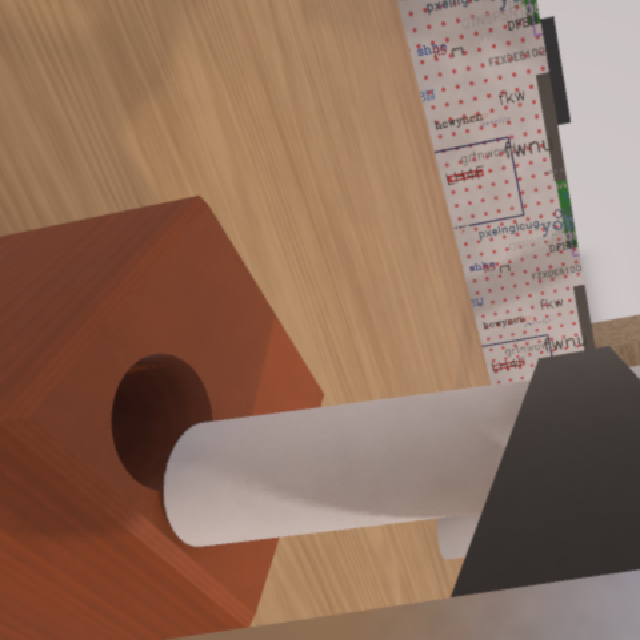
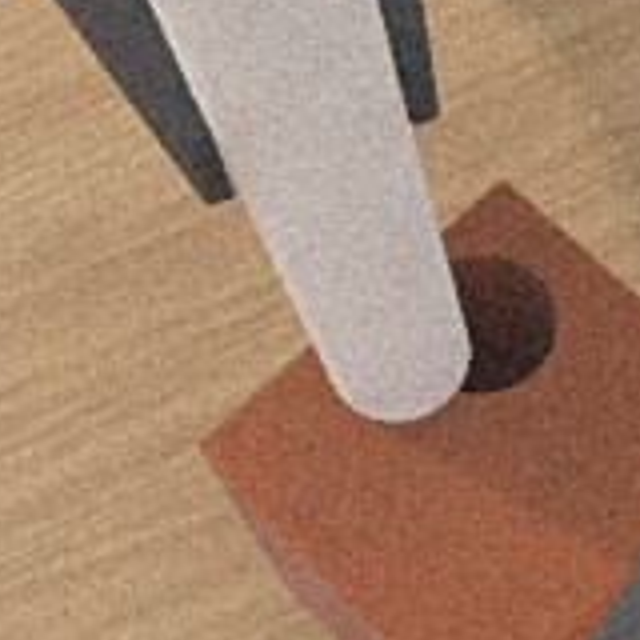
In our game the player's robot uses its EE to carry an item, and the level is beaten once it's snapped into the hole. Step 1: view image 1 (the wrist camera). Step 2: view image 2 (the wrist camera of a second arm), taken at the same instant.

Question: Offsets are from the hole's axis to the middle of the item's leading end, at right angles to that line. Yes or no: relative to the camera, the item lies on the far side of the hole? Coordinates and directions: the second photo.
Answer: No
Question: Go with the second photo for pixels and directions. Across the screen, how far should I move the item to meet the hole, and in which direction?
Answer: 13.3 mm to the right
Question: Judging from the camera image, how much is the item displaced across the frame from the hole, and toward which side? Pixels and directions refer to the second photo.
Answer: 13.3 mm toward the left
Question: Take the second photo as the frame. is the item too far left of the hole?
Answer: yes
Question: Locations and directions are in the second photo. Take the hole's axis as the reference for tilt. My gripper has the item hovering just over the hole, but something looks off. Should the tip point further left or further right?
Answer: Further left.
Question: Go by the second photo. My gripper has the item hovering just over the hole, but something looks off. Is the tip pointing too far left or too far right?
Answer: Too far right.
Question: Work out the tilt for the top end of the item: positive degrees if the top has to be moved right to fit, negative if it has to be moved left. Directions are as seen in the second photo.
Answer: +3°
